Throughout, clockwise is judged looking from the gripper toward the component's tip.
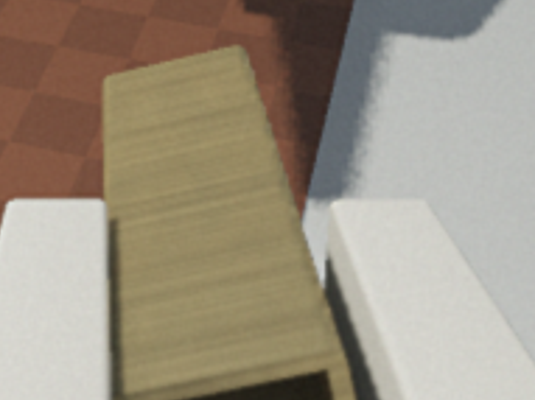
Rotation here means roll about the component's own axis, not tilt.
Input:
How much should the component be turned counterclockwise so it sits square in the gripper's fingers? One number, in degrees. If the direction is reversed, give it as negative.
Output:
-14
